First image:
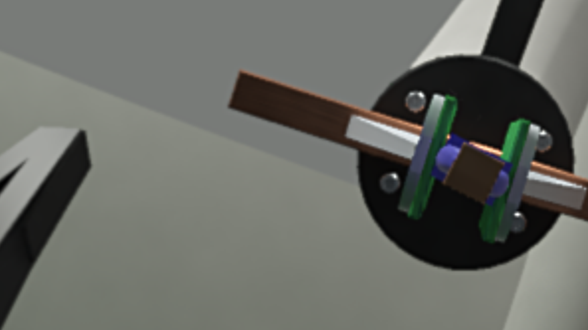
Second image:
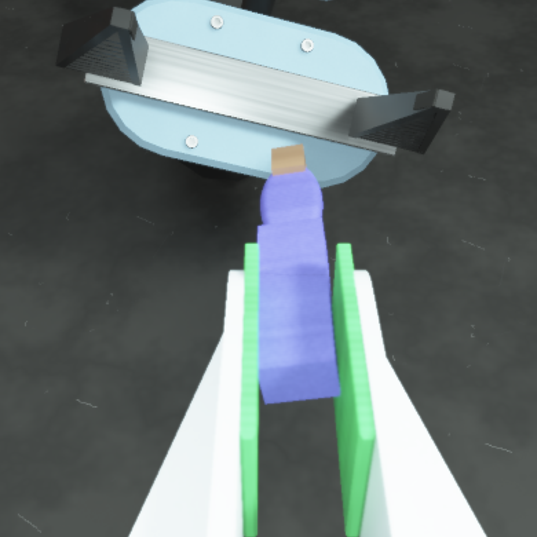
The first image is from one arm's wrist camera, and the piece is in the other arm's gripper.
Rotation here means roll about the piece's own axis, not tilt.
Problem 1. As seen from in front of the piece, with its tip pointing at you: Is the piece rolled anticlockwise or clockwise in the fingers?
Clockwise
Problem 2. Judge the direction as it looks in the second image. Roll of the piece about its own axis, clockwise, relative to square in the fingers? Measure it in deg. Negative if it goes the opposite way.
-10
